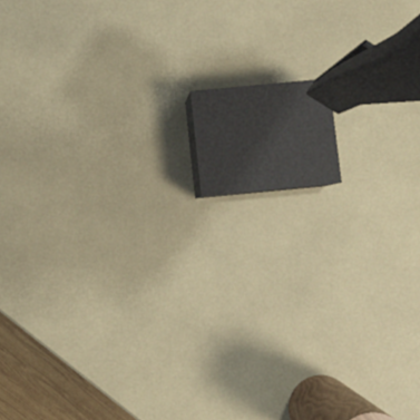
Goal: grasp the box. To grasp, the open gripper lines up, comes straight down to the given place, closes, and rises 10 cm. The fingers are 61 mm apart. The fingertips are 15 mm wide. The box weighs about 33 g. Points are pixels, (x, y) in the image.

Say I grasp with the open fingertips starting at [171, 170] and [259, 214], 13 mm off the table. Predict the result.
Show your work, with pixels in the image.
Way in: clear.
The fingers overlap it by 11 mm from their tips.
They meet a corner or a slope.
That's too steep for friction to hold.
Answer: It slips out as the fingers close.
